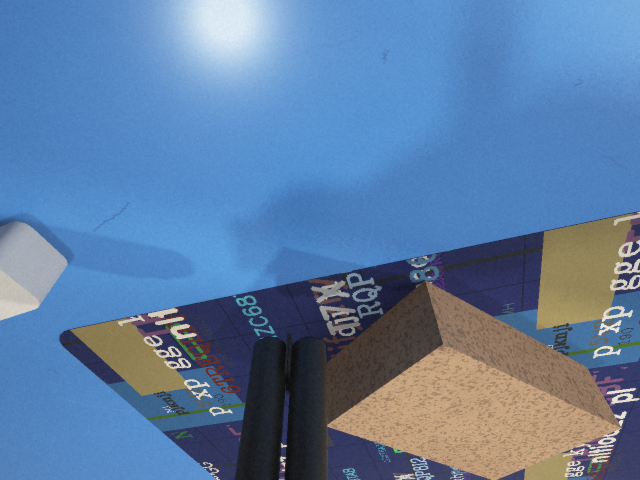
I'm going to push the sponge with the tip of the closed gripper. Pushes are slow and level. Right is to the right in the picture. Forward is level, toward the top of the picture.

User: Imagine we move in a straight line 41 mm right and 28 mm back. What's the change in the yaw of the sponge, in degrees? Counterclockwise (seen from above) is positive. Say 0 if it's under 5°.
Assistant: 0

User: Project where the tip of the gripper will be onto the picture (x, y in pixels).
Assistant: (401, 389)

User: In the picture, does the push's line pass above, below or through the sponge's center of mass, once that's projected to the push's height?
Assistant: Through it

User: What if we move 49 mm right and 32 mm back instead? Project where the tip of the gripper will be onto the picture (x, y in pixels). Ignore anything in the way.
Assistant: (418, 395)

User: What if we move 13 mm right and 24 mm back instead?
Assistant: (328, 383)
